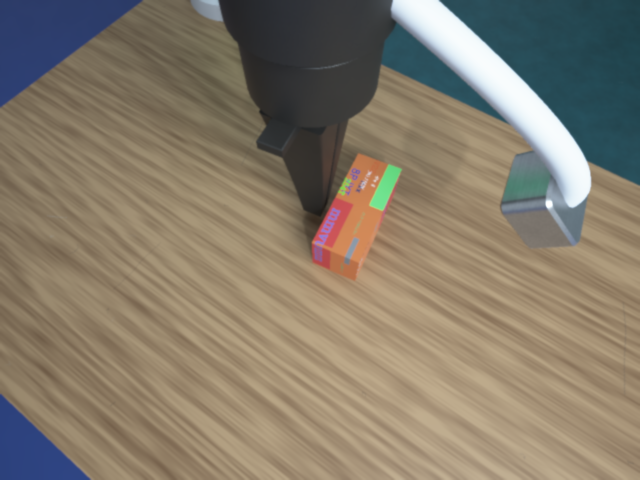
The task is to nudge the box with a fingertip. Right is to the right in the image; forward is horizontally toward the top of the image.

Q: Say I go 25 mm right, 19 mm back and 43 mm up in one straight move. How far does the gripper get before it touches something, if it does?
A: About 13 mm
